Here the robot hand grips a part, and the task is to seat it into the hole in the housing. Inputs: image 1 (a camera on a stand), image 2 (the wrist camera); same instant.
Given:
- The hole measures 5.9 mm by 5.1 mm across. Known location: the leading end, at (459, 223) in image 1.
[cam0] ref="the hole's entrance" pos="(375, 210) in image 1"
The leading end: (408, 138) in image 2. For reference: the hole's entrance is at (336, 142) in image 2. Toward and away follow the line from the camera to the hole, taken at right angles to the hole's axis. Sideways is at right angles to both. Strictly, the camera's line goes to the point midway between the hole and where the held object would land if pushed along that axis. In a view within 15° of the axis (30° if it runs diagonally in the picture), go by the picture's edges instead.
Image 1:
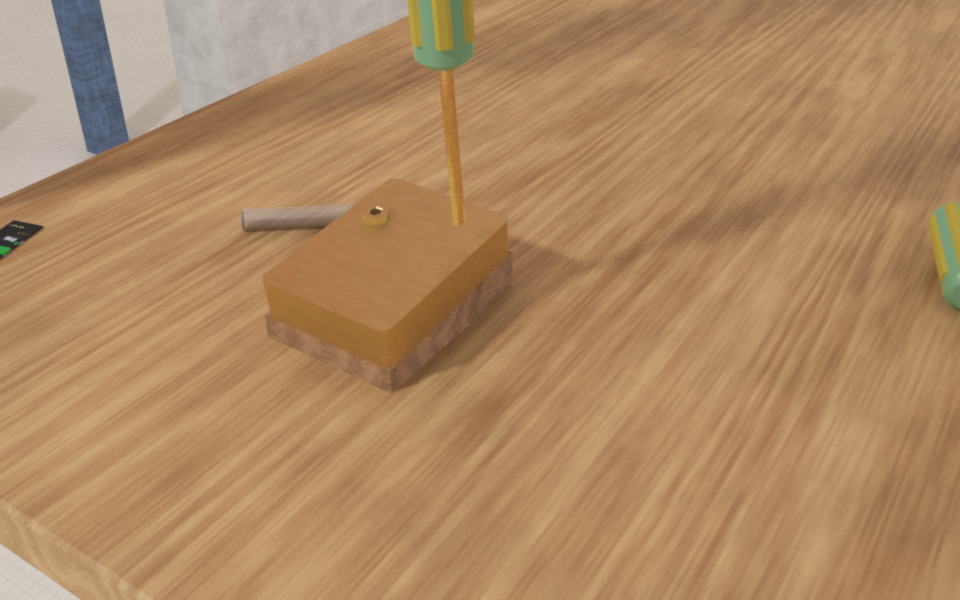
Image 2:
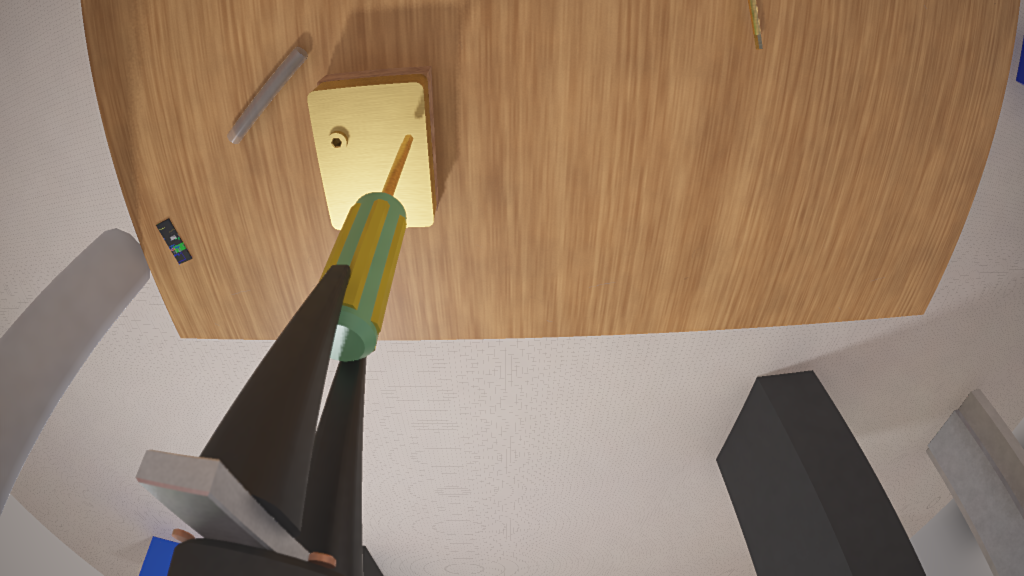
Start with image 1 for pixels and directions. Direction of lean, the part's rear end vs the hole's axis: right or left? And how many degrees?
left, 2°
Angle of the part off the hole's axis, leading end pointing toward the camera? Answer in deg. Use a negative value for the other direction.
-1
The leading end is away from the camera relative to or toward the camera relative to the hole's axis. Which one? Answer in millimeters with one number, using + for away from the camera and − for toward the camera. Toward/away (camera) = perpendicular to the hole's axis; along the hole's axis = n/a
-25.2
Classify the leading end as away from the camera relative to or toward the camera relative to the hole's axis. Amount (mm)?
toward, 25.2 mm
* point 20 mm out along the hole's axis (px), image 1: (370, 172)
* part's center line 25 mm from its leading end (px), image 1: (454, 172)
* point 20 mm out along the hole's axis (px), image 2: (326, 157)
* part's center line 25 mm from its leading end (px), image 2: (400, 158)
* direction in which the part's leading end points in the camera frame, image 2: [-0.03, -0.66, 0.75]
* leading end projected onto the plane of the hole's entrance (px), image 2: (410, 133)
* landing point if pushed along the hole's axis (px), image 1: (459, 237)
